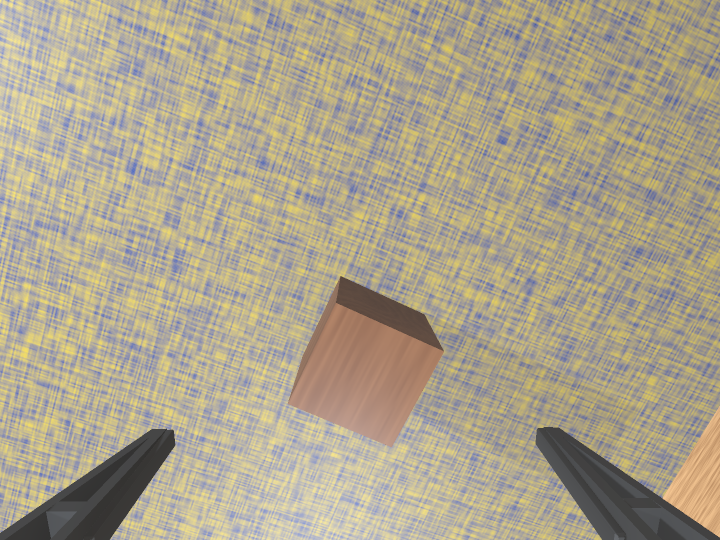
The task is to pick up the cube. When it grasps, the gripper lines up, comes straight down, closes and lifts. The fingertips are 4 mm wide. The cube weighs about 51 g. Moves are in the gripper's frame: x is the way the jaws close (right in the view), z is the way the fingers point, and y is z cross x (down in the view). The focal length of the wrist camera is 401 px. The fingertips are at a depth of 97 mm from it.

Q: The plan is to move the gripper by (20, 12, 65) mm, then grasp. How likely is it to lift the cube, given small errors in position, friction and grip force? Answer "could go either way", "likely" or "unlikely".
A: could go either way
